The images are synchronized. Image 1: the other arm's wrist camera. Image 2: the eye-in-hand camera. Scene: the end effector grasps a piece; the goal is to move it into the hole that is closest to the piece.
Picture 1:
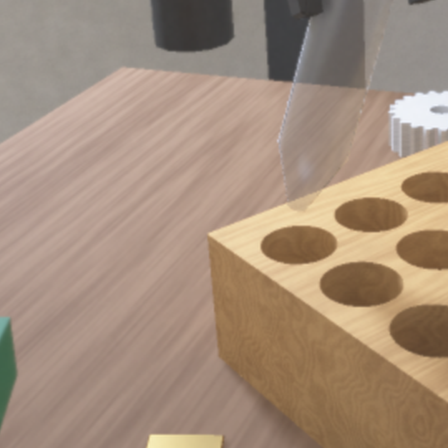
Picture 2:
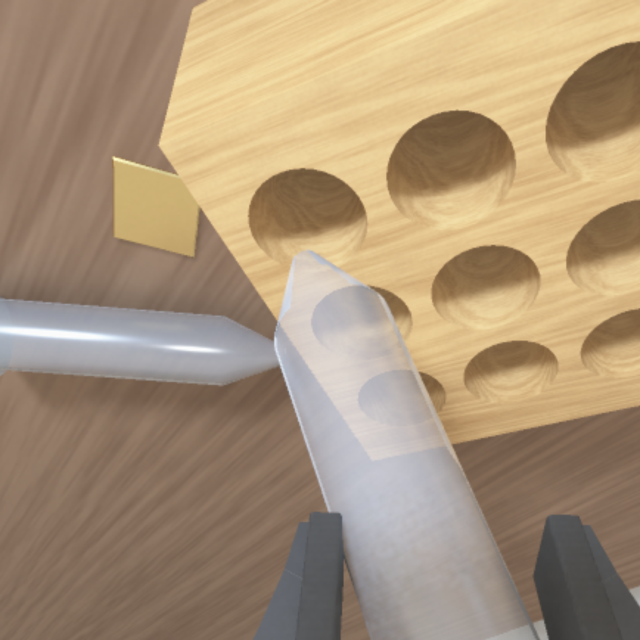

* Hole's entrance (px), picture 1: (298, 244)
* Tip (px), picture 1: (296, 207)
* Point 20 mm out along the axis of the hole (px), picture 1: (296, 192)
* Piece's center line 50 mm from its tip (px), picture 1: (335, 69)
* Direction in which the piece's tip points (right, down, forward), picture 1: [-0.23, 0.93, 0.29]
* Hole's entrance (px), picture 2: (308, 224)
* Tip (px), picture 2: (305, 262)
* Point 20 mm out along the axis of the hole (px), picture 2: (303, 288)
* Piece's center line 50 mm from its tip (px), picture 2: (376, 444)
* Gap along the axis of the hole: 13 mm
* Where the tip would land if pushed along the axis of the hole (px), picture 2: (308, 219)
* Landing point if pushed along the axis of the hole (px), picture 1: (298, 242)
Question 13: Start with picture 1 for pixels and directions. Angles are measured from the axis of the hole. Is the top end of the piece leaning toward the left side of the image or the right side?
Right side
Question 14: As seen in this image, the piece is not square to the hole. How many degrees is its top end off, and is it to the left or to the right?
17 degrees, to the right
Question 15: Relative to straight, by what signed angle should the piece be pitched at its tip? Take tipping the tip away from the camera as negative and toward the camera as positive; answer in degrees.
-5°
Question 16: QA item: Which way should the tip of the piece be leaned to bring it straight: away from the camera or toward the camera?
The tip should be leaned 5° away from the camera.
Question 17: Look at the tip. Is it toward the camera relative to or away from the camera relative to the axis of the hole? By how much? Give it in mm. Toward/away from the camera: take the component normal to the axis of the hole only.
Away, 1 mm
